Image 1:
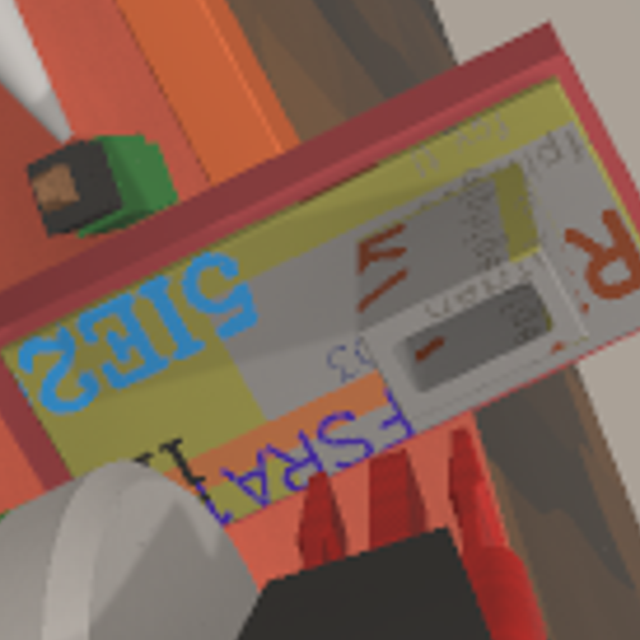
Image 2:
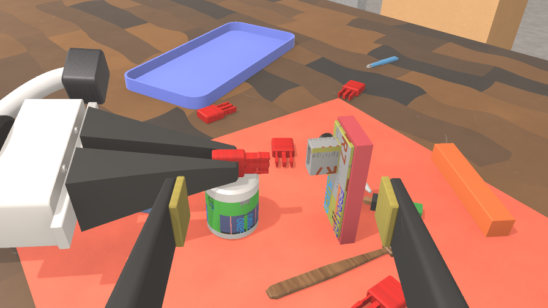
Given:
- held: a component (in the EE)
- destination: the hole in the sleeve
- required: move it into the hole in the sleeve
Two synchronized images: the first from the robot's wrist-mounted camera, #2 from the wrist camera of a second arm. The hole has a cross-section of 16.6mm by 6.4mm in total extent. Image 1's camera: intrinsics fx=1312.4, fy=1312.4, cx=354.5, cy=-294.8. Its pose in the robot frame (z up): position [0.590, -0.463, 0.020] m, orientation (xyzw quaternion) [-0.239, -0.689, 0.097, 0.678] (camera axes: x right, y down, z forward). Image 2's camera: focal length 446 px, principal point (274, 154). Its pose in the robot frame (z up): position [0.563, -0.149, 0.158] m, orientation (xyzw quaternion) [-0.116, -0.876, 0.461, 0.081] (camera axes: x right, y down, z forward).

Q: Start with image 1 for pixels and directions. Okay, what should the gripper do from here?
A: Swing the component's back end 4.2° farther from the camera, pivoting on its leading end. Turn it 9.3° counterclockwise, as seen from its back end. Move the component 8.3 mm right and 3.4 mm farther from the camera. Then push it straight in.
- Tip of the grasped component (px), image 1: (398, 482)
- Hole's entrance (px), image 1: (473, 337)
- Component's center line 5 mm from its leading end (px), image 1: (399, 520)
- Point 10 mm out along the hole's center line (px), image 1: (481, 398)
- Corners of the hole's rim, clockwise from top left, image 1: (389, 345), (530, 277), (557, 329), (417, 396)
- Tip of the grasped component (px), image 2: (269, 162)
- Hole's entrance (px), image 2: (308, 157)
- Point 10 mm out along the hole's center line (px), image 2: (293, 158)
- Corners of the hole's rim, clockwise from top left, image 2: (308, 144), (310, 149), (308, 170), (306, 164)
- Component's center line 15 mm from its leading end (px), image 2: (246, 163)
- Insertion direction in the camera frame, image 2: [0.98, -0.08, 0.18]
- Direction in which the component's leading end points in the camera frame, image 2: [0.99, -0.02, 0.14]
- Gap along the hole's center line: 25.1 mm
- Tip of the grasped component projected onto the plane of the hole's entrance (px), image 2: (305, 159)
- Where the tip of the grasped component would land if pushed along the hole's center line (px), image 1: (392, 313)
